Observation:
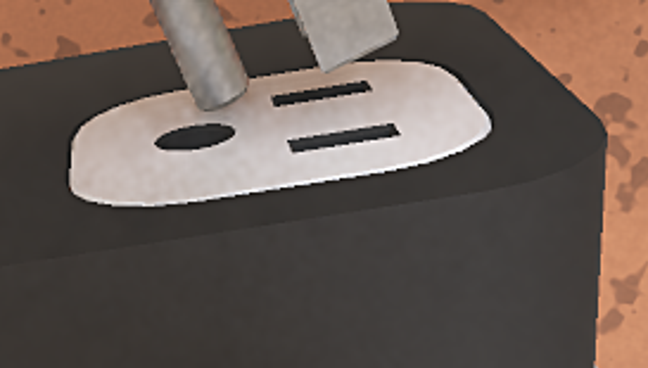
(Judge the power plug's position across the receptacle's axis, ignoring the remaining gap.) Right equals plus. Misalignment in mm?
2.2 mm

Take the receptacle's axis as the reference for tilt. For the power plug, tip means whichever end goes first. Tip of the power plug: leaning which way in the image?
Right

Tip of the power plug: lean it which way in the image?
Left

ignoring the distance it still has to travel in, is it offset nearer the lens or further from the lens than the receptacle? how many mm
further from the lens, 6.7 mm
